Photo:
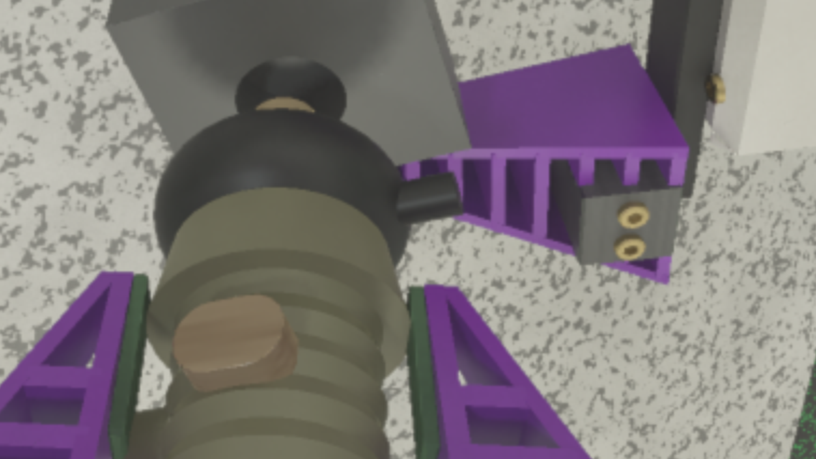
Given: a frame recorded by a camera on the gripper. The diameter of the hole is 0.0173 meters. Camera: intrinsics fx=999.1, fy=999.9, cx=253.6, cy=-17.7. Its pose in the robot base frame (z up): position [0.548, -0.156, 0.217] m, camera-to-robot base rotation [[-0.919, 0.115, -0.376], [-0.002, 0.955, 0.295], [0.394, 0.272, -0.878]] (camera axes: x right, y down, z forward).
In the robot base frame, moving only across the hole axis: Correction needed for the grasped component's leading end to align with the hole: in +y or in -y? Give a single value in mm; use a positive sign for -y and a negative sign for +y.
-1.8
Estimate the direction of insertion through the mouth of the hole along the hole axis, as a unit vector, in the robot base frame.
[-0.40, -0.30, -0.87]
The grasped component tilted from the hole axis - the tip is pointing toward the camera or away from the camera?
Toward
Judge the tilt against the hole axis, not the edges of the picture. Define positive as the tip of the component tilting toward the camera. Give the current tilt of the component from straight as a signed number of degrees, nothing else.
2
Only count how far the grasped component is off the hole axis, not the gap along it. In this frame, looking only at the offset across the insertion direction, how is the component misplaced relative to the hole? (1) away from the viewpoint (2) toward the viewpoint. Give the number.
2
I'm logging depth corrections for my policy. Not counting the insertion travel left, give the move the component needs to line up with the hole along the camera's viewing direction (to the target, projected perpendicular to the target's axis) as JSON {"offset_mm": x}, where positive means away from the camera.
{"offset_mm": 1.9}
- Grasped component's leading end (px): (284, 122)
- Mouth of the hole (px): (290, 101)
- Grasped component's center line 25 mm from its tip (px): (280, 261)
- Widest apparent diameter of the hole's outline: 112 px
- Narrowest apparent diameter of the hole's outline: 85 px
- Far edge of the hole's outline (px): (290, 142)
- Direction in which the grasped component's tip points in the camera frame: [0.05, -0.60, 0.80]
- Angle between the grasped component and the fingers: 0°
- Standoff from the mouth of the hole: 6.9 mm
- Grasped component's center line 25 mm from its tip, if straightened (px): (283, 256)
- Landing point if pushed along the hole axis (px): (284, 91)
